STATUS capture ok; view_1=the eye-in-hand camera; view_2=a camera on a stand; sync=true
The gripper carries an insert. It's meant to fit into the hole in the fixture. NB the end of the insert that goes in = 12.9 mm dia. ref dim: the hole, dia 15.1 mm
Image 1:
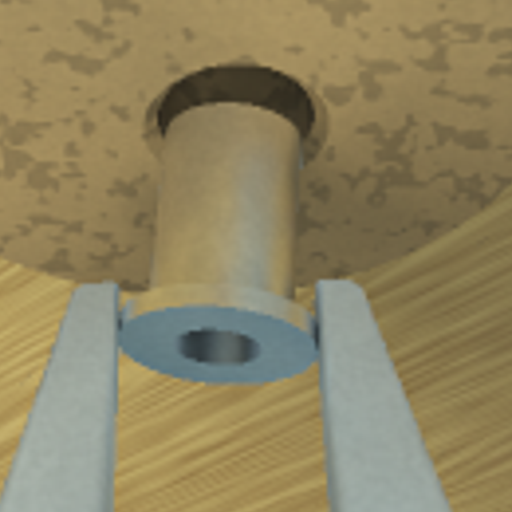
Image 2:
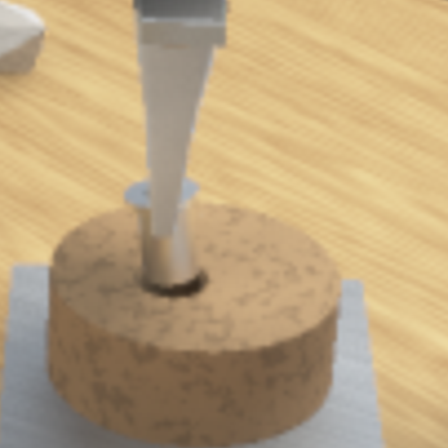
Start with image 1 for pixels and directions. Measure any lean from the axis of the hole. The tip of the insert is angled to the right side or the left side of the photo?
It is angled to the right side.
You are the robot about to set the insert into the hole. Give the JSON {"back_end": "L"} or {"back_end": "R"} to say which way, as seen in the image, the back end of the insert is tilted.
{"back_end": "L"}
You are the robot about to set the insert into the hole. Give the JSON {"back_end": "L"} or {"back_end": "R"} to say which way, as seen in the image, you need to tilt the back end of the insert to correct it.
{"back_end": "R"}
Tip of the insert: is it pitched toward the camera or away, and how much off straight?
Toward, 9.1°
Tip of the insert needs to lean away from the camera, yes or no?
Yes
